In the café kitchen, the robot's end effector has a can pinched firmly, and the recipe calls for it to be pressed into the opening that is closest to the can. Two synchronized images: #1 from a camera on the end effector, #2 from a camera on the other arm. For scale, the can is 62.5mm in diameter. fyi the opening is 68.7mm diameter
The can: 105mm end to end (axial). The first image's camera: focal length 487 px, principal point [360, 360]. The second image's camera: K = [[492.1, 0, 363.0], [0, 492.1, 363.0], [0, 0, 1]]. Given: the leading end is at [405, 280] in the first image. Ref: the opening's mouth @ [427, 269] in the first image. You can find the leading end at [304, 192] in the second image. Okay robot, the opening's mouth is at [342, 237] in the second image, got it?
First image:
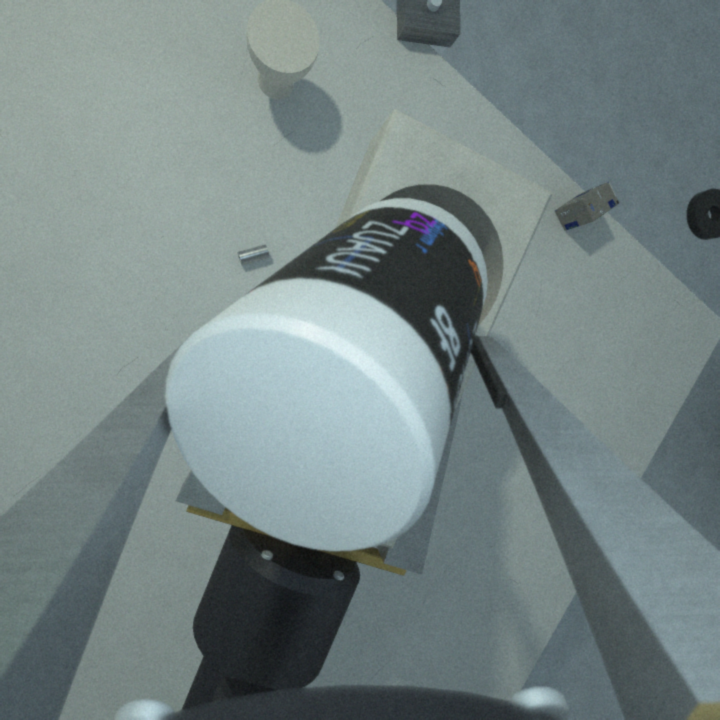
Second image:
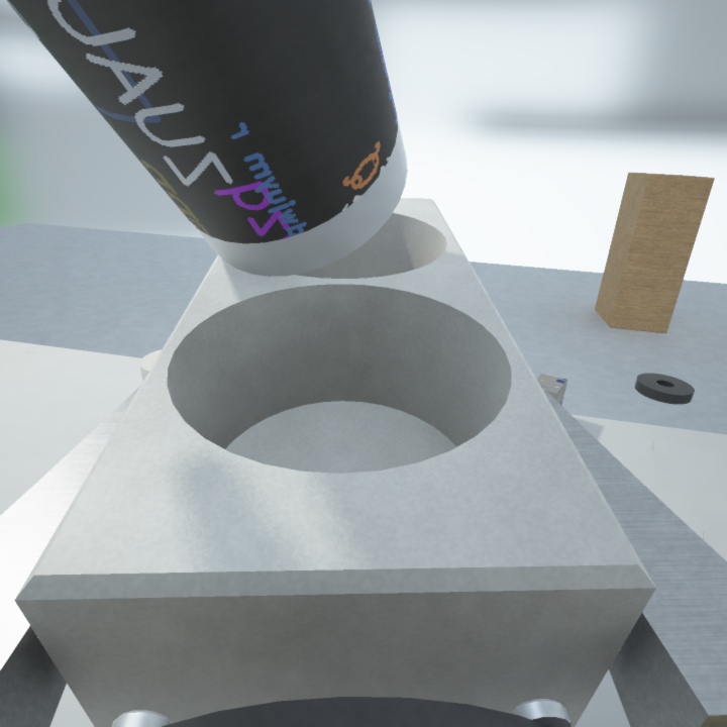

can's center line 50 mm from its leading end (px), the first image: [365, 338]
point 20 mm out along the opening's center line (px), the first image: [443, 269]
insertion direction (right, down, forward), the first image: [-0.17, -0.18, 0.97]
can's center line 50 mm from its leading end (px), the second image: [216, 15]
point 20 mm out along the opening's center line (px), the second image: [342, 173]
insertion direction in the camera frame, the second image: [-0.02, 0.84, 0.55]
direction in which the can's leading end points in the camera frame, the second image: [0.26, 0.43, 0.87]
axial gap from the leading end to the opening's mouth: 16.6 mm
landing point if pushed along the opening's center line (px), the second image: [306, 246]
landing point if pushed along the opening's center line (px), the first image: [395, 279]
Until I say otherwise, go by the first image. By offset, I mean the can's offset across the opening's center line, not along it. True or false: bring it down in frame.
False
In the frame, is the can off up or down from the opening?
down
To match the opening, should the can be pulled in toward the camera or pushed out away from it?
Pushed out
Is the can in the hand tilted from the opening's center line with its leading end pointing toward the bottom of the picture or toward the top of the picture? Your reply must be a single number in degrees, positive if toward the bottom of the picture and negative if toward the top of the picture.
-20
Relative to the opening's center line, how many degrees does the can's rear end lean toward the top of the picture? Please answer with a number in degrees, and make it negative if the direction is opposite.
-20
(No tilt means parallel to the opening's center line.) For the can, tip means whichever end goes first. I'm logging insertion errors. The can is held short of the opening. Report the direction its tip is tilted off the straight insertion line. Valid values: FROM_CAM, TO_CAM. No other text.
FROM_CAM
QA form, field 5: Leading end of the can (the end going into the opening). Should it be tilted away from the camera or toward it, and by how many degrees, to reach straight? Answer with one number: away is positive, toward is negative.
-28°
